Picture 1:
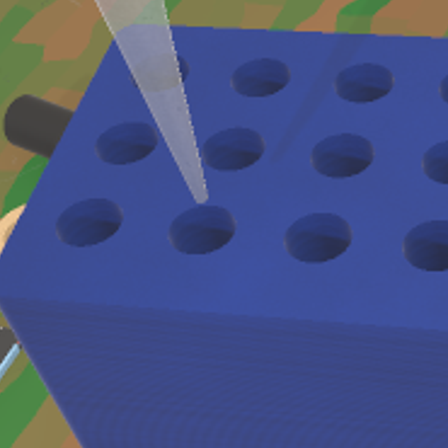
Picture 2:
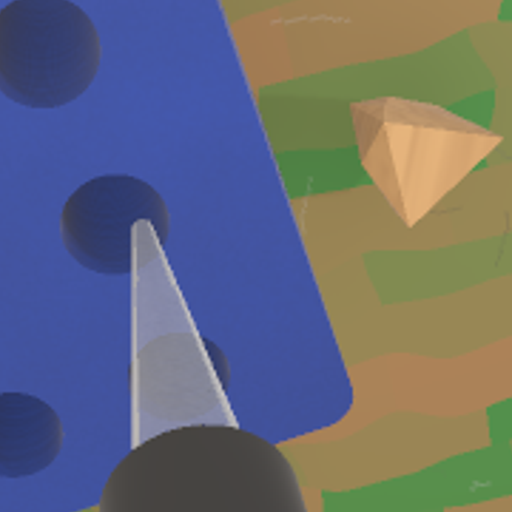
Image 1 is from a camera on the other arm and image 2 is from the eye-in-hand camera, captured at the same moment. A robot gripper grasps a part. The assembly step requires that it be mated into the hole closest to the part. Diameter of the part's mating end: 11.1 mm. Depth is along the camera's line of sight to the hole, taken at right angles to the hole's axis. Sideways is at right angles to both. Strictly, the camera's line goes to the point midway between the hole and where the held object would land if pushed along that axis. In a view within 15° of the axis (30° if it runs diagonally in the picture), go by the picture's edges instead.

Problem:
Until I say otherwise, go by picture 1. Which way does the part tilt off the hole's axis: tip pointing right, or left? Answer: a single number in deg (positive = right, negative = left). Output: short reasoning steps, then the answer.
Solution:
Tip at (202, 198)
30 mm back along its center line: (153, 64)
If it were straight, that would be at (157, 62)
The difference has a component of 4.1 px left
At about 6.45 px/mm, that's 4.1 / 6.45 = 0.6 mm
Its tail end leans asin(0.6 / 30) = 1° that way, so its tip points right
Answer: 1
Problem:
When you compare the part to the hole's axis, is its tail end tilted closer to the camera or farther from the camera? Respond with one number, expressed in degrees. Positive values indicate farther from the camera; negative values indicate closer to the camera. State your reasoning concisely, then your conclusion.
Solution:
If it were straight, the part would be seen about 48° from end-on
It's seen about 47° from end-on
Its tail end leans 48 - 47 = 1° closer to the camera, so its tip points farther from the camera
Answer: -1
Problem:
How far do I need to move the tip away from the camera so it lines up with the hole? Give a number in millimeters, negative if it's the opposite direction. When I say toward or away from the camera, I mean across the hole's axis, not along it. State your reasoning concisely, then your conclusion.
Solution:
Picture 1: tip at (202, 198), hole at (202, 229)
Picture 2: tip at (142, 228), hole at (114, 225)
Let g be the gap along the axis, d the offset away from picture 1's camera, and s the offset to the right in picture 1
s ≈ 1.7 mm
In picture 1 it looks 5.2 mm out along the axis: 0.73 g + 0.69 d = 5.2
In picture 2 it looks 3.0 mm across the axis (right is positive): -0.72 d - 0.69 s = 3.0
Solving: g = 12.6 mm, d = -5.8 mm
Answer: 5.8
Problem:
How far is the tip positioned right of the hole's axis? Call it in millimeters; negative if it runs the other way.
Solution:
1.7
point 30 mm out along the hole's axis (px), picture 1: (160, 105)
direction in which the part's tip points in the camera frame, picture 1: [0.06, 0.59, 0.81]
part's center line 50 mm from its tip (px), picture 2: (195, 487)
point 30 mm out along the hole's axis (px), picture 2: (128, 351)
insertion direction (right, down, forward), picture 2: [-0.04, -0.55, 0.83]
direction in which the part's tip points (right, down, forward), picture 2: [-0.07, -0.55, 0.83]
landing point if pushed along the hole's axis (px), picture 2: (135, 181)
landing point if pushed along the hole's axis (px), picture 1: (217, 247)
